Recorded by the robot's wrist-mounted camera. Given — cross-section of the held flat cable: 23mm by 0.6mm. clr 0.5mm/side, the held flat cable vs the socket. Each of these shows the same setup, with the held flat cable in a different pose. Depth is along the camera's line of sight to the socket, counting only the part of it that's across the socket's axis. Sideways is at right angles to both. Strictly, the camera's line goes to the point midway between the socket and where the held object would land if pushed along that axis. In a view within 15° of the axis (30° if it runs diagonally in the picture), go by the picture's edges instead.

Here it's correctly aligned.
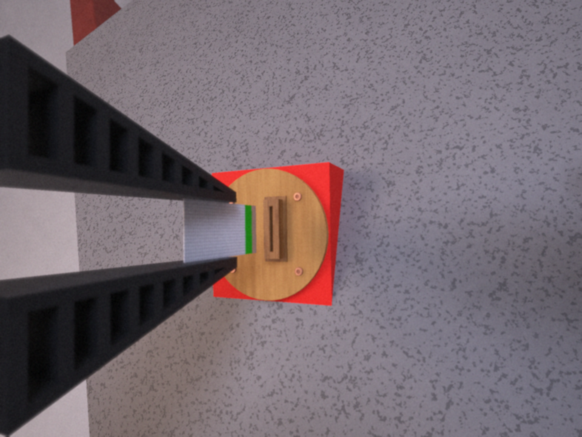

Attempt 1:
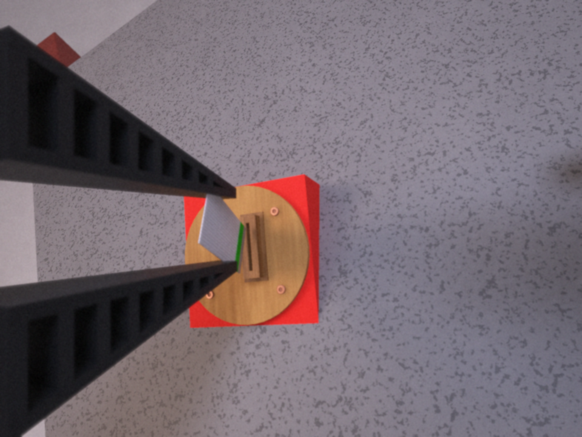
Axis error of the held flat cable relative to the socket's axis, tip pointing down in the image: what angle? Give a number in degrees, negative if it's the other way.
+15.1
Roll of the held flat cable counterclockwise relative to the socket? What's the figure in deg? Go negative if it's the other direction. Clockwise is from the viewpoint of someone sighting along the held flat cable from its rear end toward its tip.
-6.4
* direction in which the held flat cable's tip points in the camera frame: [0.13, 0.35, 0.93]

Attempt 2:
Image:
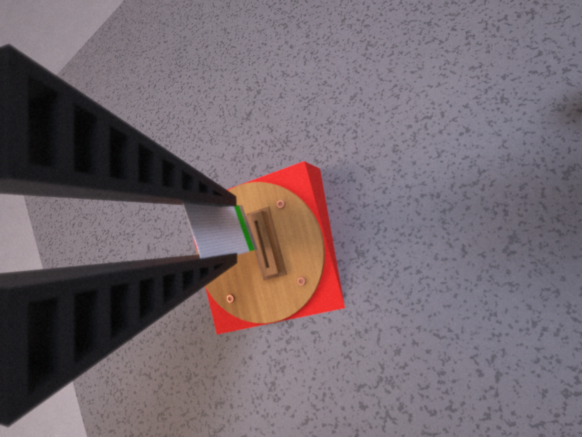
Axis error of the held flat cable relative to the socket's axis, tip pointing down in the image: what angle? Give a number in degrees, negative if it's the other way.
-1.8
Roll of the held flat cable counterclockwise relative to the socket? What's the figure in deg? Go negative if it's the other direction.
+3.9
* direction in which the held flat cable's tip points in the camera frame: [0.27, -0.03, 0.96]

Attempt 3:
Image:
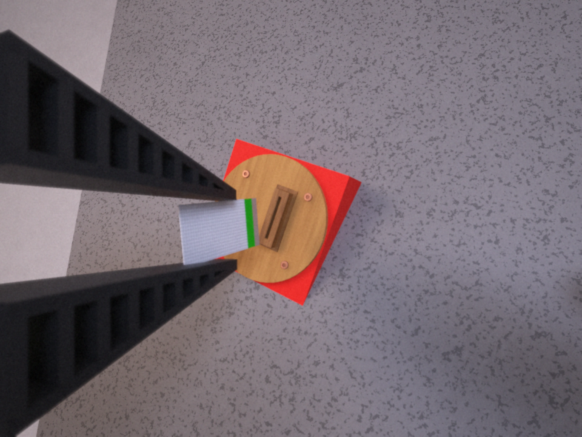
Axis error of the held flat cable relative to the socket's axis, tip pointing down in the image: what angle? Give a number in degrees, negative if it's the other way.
-6.9
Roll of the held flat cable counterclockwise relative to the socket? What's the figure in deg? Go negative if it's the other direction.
+21.8
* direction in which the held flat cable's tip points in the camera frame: [0.44, -0.11, 0.89]

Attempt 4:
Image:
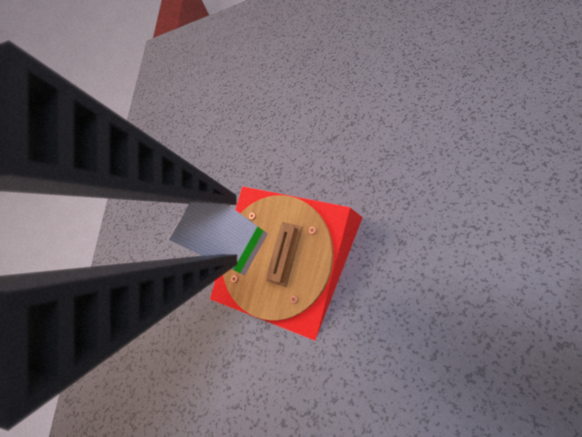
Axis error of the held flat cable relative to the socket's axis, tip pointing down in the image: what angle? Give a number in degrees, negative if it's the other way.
+11.1
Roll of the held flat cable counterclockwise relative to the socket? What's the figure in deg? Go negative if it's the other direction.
-9.1
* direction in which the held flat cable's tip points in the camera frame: [0.42, 0.38, 0.82]

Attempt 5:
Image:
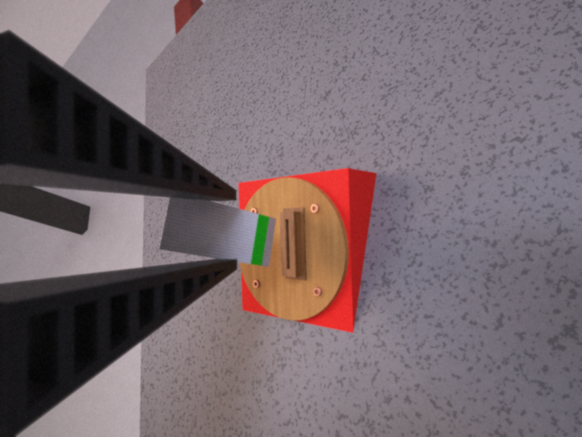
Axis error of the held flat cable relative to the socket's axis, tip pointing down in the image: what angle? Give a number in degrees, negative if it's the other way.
+14.6
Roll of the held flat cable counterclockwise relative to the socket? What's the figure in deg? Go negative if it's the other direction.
0.0
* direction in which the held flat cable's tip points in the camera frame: [0.77, 0.21, 0.61]

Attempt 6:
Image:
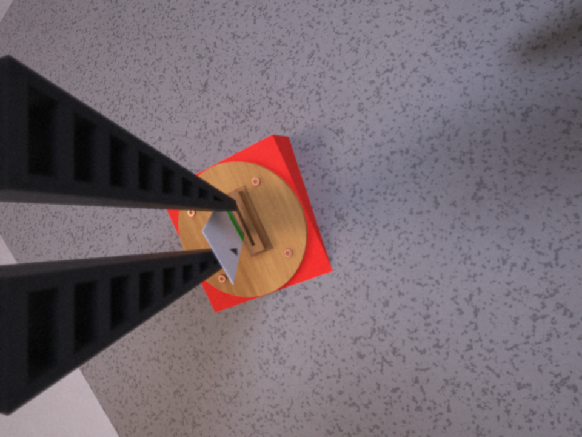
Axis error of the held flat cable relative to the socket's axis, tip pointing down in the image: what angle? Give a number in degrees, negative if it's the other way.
-14.5
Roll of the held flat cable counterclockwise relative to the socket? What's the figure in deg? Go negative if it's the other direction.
-1.6
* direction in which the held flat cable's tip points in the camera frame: [-0.06, -0.32, 0.95]

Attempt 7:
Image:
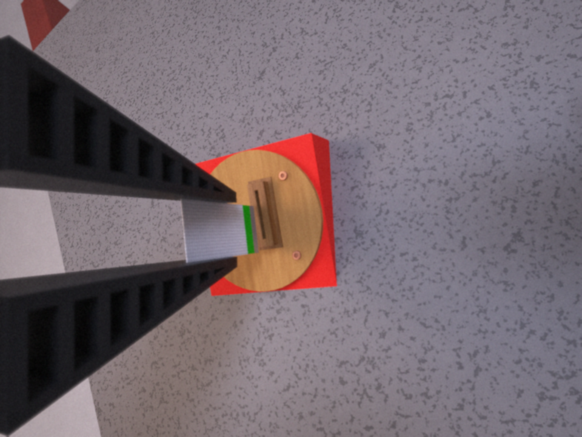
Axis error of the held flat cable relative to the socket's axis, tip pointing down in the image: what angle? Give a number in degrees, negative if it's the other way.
+5.5
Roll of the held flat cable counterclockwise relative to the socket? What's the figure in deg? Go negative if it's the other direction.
-0.5
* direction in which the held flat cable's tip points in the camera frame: [0.40, 0.01, 0.91]
